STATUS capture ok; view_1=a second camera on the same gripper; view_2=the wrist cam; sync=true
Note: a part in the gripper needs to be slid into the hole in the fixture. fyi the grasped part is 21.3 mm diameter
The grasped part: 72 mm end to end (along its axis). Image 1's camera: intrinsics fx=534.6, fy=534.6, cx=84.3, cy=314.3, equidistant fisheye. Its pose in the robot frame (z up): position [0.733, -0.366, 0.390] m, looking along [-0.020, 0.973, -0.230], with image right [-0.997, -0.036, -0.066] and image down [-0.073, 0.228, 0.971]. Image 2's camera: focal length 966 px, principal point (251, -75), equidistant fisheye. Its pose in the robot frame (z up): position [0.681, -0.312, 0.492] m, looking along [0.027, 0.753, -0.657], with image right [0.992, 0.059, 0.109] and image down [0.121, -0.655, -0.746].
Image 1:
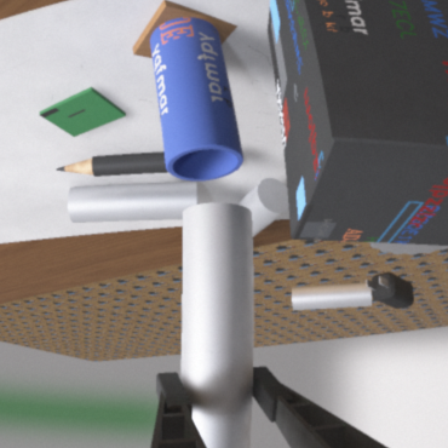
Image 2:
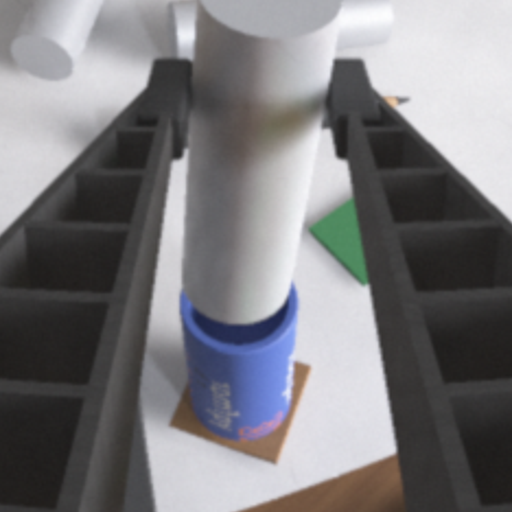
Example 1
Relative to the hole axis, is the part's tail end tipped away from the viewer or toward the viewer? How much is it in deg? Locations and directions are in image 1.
away, 4°
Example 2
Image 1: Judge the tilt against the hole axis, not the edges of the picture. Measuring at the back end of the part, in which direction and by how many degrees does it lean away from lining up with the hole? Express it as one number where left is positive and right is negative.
+6°
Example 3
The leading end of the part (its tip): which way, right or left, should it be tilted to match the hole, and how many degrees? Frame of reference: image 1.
Left, 6°
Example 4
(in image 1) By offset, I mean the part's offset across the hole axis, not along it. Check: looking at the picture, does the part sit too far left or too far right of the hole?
Too far right
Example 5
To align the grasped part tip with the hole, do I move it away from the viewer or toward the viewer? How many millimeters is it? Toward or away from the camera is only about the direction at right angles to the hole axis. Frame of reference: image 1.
away, 5 mm
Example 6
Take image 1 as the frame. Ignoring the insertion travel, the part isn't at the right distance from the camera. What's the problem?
It's too close to the camera.
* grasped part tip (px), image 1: (217, 213)
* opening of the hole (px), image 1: (205, 164)
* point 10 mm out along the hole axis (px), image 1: (208, 192)
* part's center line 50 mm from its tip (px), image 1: (216, 379)
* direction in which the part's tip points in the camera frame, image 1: [0.04, -0.99, 0.11]
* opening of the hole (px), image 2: (238, 301)
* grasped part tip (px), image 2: (235, 278)
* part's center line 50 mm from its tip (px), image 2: (257, 99)
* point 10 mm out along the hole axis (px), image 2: (238, 278)
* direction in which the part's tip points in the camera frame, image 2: [-0.08, 0.82, 0.56]
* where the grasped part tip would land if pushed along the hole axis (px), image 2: (236, 323)
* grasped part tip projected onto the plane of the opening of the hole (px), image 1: (209, 156)
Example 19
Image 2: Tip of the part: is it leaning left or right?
Left.
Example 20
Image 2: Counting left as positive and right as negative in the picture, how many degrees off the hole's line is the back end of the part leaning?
-5°
